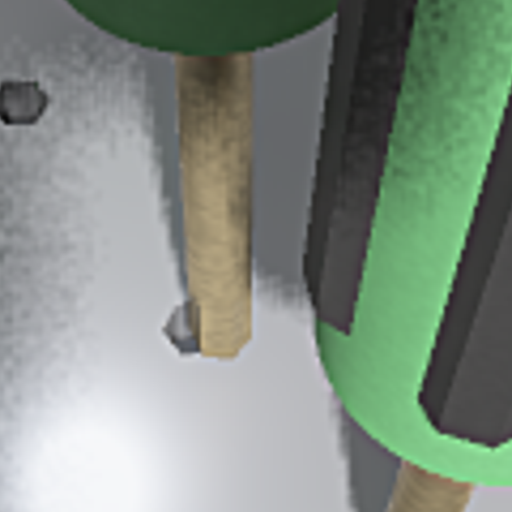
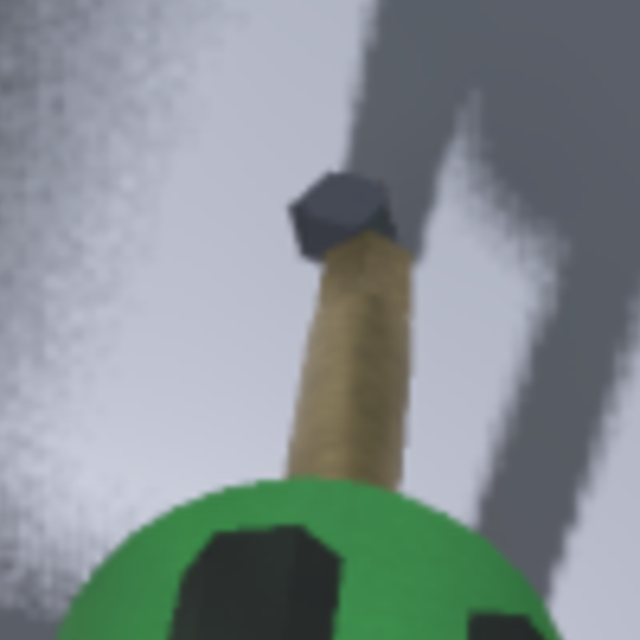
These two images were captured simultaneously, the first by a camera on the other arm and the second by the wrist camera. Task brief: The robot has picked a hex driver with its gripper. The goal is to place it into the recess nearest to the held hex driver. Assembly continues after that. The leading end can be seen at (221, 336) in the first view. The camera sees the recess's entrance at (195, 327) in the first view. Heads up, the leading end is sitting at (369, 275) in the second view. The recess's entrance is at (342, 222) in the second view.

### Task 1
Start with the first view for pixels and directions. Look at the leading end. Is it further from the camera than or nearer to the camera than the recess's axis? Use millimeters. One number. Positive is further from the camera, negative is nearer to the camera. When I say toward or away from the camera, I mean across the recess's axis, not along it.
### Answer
-1.8

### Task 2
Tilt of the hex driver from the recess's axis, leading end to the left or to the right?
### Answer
Right

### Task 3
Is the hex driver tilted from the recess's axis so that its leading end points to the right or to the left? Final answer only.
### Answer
Right

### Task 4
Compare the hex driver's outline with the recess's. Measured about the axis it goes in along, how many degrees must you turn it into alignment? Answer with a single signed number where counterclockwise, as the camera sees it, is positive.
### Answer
+13 degrees

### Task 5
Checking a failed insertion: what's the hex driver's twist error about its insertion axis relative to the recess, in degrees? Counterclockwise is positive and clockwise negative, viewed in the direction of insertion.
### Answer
-13°
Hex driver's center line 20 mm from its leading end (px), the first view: (217, 210)
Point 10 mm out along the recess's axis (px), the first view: (197, 268)
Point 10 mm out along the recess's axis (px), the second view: (338, 290)
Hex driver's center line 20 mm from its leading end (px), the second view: (350, 418)
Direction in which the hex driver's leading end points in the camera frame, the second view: [0.06, -0.40, 0.91]
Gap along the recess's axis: 1.4 mm
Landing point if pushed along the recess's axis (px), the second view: (369, 265)
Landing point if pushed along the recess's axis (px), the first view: (220, 344)

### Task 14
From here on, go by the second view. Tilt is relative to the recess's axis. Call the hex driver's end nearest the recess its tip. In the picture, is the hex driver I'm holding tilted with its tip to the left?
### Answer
No

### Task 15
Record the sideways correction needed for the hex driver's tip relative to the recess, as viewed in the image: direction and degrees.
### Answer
Left, 2°

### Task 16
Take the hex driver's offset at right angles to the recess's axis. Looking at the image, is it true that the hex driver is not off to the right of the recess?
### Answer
No
